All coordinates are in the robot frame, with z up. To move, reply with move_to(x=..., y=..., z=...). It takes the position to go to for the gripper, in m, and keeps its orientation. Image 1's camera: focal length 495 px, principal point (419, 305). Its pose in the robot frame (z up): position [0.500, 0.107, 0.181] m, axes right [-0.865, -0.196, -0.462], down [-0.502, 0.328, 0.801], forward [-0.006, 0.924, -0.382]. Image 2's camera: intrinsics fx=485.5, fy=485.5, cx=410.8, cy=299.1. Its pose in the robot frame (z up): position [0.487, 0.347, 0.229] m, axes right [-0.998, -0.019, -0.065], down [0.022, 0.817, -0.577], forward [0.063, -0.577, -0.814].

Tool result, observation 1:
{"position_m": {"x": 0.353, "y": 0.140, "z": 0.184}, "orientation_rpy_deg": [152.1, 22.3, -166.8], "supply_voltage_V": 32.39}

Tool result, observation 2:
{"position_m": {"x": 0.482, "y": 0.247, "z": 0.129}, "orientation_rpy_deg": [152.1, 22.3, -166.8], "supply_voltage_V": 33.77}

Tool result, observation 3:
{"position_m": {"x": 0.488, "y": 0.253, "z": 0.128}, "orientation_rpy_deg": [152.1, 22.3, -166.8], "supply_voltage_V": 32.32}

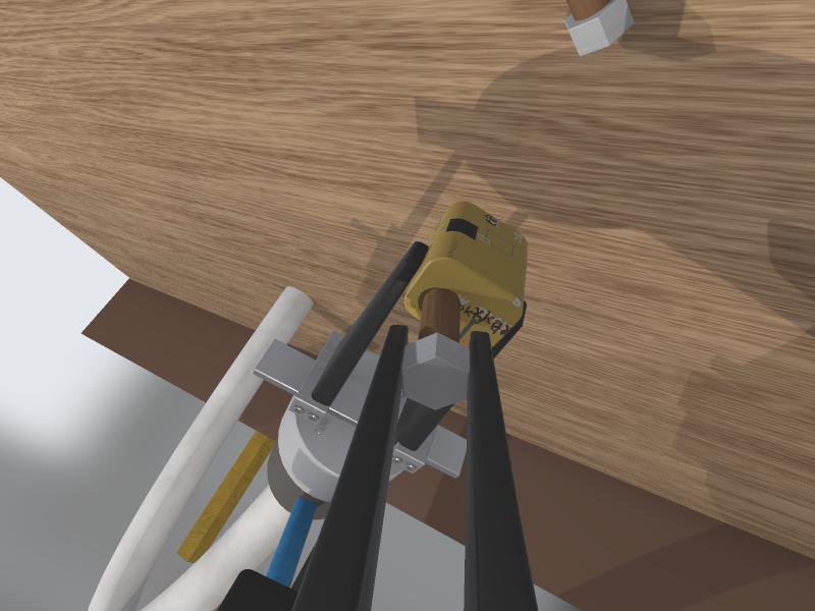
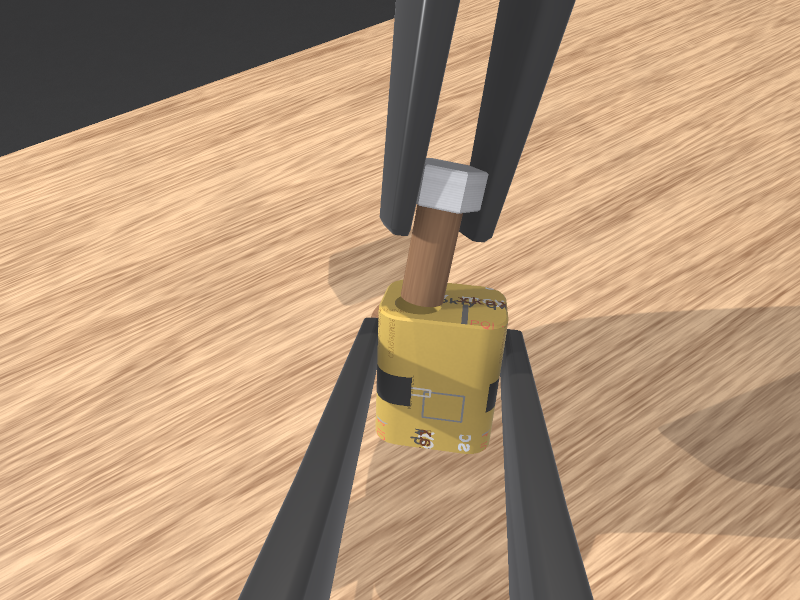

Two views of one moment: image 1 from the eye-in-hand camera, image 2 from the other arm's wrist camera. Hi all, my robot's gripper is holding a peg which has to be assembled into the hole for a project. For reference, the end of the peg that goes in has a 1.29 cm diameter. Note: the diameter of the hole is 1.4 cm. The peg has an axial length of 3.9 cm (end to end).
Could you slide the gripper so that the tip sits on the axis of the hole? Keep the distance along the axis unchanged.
move_to(x=0.489, y=0.255, z=0.129)
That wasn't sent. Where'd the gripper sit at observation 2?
{"x": 0.482, "y": 0.247, "z": 0.129}
